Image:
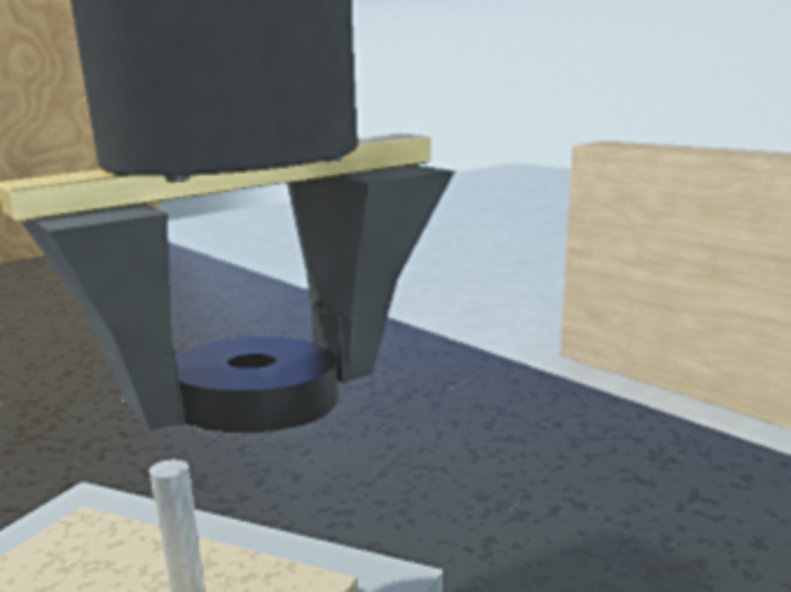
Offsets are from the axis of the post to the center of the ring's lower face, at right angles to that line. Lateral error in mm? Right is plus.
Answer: 22.3 mm

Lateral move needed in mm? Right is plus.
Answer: -22.3 mm

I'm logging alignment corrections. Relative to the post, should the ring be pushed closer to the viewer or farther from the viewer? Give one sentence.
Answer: It should be pushed closer to the viewer.

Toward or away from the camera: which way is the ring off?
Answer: Away from the camera

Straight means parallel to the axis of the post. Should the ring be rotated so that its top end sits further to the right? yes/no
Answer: no

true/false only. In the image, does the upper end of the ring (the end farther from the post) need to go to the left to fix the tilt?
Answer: true

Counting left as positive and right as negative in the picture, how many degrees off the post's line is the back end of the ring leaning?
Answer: -3°
